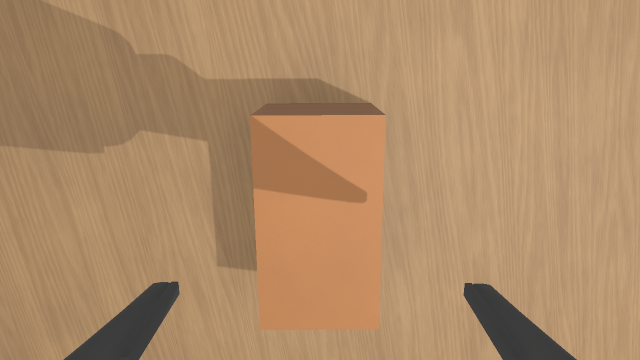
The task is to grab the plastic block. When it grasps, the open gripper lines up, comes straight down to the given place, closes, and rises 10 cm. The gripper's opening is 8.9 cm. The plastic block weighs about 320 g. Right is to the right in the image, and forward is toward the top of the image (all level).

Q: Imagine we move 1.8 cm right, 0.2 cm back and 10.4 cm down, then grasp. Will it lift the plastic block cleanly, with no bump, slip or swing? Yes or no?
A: No

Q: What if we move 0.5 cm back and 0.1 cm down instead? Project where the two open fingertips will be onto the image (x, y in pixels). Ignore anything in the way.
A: (181, 301) and (461, 303)

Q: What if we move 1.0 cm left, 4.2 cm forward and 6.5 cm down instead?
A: (194, 124) and (400, 125)
